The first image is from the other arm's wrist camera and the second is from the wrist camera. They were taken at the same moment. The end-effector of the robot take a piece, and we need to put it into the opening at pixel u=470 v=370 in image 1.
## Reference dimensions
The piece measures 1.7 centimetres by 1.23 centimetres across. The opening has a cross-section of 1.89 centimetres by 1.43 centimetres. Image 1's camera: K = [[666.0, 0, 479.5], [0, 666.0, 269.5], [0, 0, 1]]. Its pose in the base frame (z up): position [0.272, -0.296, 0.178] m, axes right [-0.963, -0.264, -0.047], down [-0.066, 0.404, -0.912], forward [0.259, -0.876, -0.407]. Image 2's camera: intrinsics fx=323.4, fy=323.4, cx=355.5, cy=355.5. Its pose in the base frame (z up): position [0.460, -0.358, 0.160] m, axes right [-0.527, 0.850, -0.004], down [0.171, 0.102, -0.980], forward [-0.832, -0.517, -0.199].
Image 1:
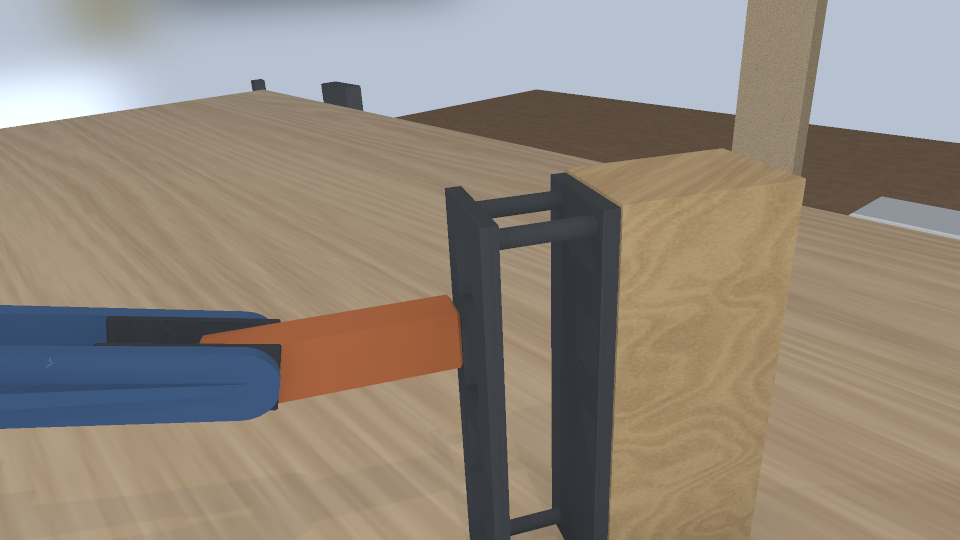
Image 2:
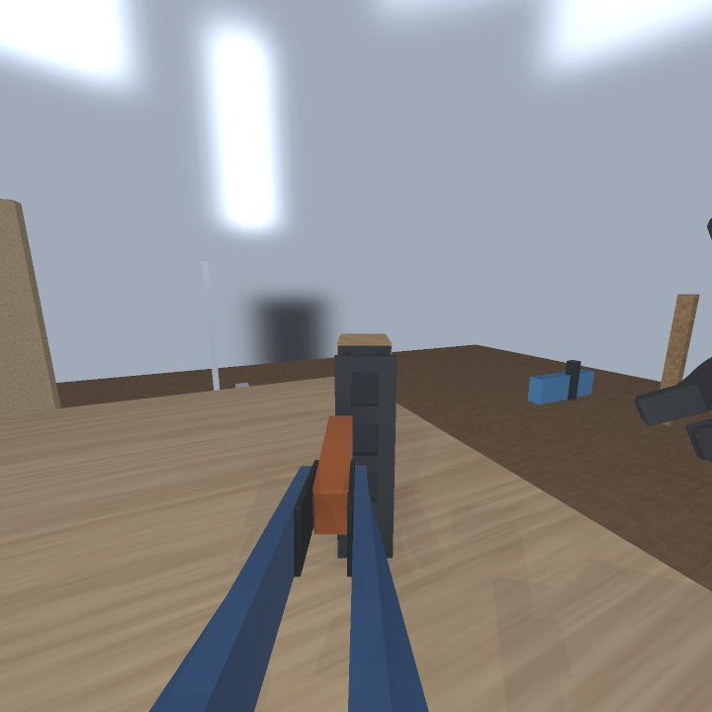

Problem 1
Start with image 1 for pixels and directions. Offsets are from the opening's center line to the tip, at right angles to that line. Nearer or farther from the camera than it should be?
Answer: farther
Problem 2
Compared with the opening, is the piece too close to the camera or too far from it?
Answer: Too far
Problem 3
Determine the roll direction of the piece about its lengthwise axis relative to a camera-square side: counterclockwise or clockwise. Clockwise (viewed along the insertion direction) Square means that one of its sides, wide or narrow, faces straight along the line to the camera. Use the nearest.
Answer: clockwise
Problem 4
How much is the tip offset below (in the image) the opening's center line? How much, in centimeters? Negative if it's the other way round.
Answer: -1.15
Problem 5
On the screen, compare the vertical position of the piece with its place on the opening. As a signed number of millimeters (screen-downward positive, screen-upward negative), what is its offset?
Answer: -11.5 mm
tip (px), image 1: (456,330)
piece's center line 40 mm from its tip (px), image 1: (311,356)
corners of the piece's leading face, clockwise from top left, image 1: (450,297), (459,314), (463,362), (453,344)
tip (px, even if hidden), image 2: (341,430)
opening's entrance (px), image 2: (364,439)
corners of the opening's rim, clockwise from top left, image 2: (351,423), (377,423), (377,455), (351,455)
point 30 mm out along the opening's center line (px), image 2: (365,469)
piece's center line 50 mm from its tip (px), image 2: (334,484)
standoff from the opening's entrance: 0.01 cm
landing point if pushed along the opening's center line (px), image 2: (341,430)
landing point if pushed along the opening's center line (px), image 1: (457,330)
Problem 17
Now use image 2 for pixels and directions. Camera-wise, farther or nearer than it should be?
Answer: Nearer
